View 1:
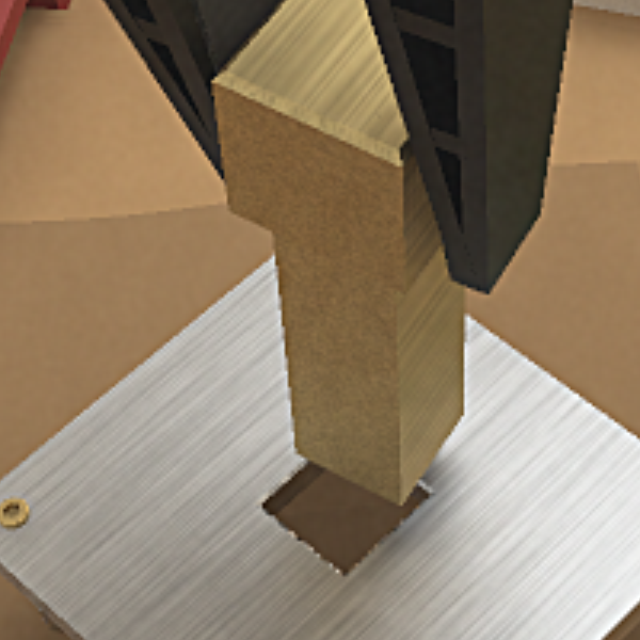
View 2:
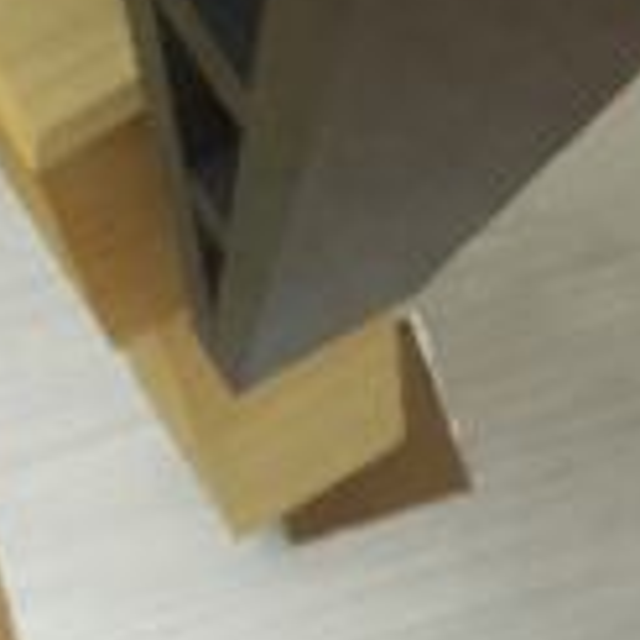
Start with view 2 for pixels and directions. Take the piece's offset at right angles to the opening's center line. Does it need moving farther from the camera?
Yes.
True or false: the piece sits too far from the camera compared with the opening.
False
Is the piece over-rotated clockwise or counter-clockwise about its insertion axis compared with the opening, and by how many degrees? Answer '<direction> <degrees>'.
counter-clockwise 14
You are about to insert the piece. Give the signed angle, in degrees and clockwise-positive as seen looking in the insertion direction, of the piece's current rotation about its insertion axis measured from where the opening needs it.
-14°
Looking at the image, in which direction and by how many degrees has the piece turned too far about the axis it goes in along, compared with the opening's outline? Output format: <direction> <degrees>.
counterclockwise 14
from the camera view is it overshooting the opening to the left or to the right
to the left
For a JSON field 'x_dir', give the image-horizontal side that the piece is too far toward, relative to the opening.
left
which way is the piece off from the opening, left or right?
left
